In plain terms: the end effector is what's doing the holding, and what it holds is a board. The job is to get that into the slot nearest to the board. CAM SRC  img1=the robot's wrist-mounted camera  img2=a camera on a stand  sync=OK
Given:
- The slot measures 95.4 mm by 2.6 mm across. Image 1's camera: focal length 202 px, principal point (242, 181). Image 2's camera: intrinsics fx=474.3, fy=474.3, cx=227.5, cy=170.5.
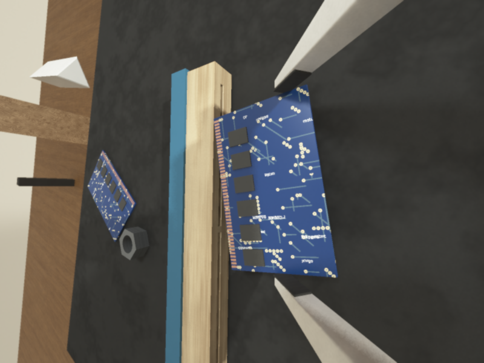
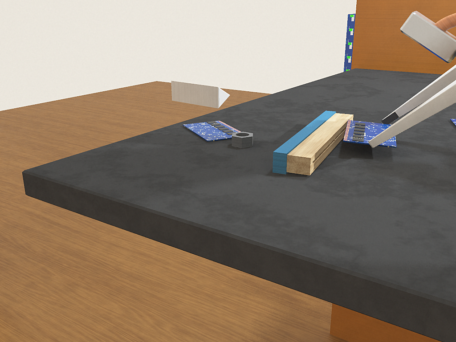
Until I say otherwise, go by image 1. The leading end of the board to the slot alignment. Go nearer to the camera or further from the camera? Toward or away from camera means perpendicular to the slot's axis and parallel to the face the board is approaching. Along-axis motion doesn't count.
Further

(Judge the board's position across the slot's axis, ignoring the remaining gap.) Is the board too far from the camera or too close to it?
Too close to the camera, by 8 mm.

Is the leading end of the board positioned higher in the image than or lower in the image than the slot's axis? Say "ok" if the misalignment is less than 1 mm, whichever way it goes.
Lower

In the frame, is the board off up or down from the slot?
down

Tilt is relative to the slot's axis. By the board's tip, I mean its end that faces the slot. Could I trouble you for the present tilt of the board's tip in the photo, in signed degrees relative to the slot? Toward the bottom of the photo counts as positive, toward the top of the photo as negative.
+8°

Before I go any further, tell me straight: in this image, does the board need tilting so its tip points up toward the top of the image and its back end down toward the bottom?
Yes

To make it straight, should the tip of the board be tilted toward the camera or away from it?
The tip should be tilted 3° away from the camera.

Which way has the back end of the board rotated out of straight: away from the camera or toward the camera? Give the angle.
Away from the camera, 3°

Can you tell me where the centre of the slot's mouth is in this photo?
(220, 154)

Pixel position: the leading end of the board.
(222, 192)

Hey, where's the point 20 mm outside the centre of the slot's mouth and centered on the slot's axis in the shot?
(246, 152)

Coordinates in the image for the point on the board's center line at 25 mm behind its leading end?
(259, 186)

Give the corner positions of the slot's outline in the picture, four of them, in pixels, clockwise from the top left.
(220, 86), (223, 87), (220, 223), (218, 224)

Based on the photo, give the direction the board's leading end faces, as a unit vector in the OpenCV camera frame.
[-0.87, 0.15, 0.48]

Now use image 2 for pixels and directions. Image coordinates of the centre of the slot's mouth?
(343, 130)

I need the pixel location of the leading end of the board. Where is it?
(345, 130)

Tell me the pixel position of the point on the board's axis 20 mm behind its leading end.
(362, 131)

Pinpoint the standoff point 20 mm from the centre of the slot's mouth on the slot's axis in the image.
(359, 131)

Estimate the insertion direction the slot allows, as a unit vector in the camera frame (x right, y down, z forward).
[-0.91, -0.14, 0.40]

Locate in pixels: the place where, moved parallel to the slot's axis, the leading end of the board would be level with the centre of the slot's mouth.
(339, 129)

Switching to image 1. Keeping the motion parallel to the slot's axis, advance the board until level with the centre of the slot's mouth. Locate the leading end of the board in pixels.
(213, 191)
